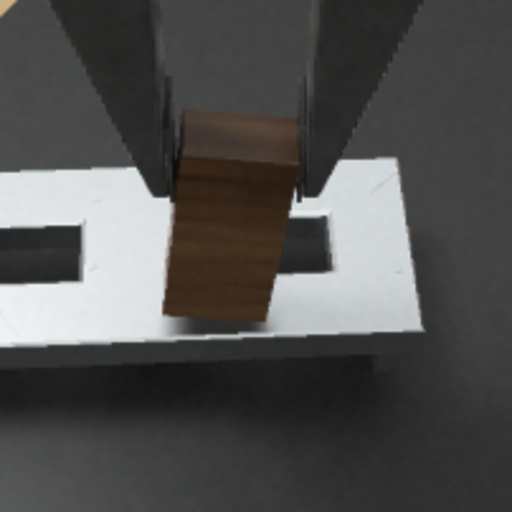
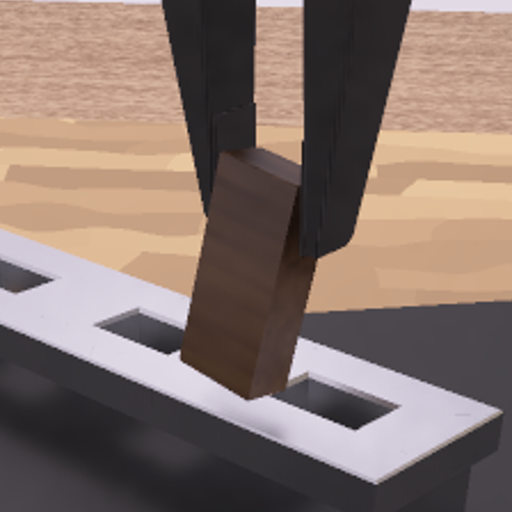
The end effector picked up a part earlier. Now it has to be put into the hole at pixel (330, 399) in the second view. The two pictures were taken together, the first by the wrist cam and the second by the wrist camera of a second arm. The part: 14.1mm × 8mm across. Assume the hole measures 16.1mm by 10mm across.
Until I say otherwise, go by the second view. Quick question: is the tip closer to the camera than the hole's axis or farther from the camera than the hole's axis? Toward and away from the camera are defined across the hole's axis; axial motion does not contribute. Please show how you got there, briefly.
The second view: tip at [231, 376], hole at [330, 399]
The first view: tip at [214, 296], hole at [275, 242]
Let g be the gap along the axis, d the offset away from the second view's camera, and s the offset to the right in the second view
s ≈ -14.7 mm
In the second view it looks 2.3 mm out along the axis: 0.9 g + 0.43 d + 0.02 s = 2.3
In the first view it looks -8.2 mm across the axis (right is positive): -0.69 d + 0.72 s = -8.2
Solving: g = 4.5 mm, d = -3.5 mm
Answer: Closer
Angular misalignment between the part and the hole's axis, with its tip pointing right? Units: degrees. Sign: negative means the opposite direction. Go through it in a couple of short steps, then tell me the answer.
Tip at [231, 376]
30 mm back along its center line: [276, 174]
If it were straight, that would be at [240, 171]
The difference has a component of 35.6 px right
At about 7.5 px/mm, that's 35.6 / 7.5 = 4.7 mm
Its tail end leans asin(4.7 / 30) = 9° that way, so its tip points left
Answer: -9
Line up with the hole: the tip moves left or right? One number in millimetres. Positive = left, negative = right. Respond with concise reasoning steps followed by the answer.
Tip at [231, 376], hole at [330, 399]
Gap along the axis ≈ 4.5 mm
Pushed straight in, it lands at [230, 404]
Its miss has a component of 100.2 px left
Scale that way ≈ 6.83 px/mm
Offset = 100.2 / 6.83 = 14.7 mm
Answer: -14.7
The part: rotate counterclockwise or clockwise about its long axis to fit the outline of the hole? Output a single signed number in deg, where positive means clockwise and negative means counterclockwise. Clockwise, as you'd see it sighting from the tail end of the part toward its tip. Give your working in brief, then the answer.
Across its tip, its midline runs from [197, 356] to [266, 396]
Matched to the hole, that would run from [196, 356] to [268, 396]
So it's rolled about 3° clockwise
Answer: -3
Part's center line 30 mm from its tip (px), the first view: [239, 142]
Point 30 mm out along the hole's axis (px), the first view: [281, 108]
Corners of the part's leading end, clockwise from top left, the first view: [163, 271], [264, 277], [265, 323], [162, 316]
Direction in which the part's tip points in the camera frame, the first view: [-0.12, 0.65, 0.75]
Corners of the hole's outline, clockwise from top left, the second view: [267, 392], [309, 373], [395, 406], [354, 427]
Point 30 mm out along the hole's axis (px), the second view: [348, 200]
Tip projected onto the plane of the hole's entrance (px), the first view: [214, 313]
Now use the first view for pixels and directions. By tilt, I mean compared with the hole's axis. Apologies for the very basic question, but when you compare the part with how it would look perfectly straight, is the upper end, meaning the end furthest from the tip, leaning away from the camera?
Yes
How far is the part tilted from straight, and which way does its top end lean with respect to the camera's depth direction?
6 degrees, top end away from the camera
